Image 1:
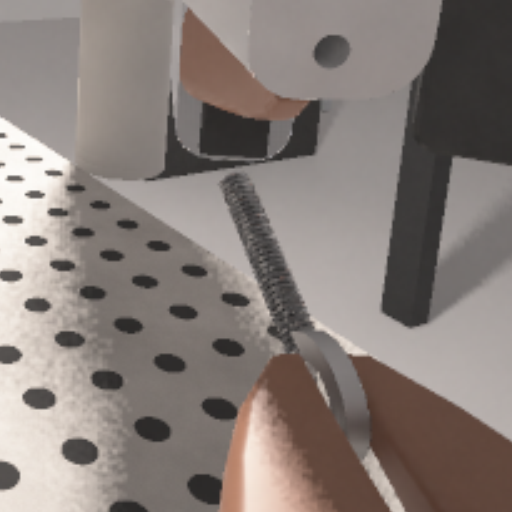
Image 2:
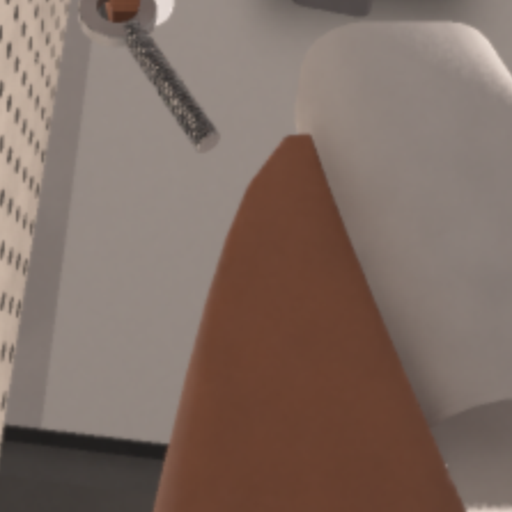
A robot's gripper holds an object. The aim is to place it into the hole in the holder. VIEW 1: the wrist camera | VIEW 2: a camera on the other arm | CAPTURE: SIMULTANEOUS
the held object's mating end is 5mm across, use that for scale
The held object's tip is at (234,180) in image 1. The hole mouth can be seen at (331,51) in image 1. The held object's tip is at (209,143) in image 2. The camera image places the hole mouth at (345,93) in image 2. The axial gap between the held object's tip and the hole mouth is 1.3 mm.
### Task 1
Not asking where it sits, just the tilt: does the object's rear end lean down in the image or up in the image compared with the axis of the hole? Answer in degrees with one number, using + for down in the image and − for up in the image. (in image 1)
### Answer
28
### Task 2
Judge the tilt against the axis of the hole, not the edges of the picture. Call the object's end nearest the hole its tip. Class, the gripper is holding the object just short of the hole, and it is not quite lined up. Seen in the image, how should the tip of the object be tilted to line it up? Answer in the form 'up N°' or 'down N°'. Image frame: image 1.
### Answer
down 28°
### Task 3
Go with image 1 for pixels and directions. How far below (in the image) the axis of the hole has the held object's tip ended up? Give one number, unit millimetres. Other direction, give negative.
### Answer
20.8
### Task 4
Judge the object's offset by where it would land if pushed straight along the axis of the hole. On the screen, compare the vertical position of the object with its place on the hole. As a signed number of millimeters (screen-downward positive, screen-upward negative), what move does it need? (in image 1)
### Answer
-20.8 mm
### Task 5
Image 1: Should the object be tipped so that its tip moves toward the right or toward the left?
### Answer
Its tip should move toward the right.
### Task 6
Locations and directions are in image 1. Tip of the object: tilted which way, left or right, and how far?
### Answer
8° to the left
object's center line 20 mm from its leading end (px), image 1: (284,301)
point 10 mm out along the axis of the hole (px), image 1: (362,74)
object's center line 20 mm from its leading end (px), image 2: (149,57)
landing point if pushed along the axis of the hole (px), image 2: (210,150)
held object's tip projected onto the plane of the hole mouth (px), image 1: (231,176)
